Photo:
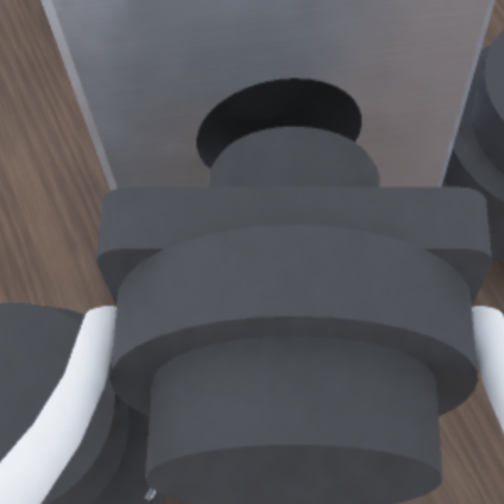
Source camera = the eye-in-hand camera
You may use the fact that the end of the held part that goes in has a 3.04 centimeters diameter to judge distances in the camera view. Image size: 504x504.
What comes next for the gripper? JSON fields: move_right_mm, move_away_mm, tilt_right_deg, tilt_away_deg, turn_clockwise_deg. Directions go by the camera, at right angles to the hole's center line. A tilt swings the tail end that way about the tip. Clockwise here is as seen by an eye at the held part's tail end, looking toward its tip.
{"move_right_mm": -1.1, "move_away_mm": 4.8, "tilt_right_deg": 9, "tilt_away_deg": 1, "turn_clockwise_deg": 0}
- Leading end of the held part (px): [294, 177]
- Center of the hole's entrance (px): [279, 136]
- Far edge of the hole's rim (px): [289, 182]
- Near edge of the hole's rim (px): [268, 80]
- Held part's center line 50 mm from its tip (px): [294, 448]
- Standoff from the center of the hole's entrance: 12.7 mm
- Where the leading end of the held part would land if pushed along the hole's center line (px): [282, 119]
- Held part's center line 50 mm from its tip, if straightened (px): [346, 443]
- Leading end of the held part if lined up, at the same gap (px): [290, 192]
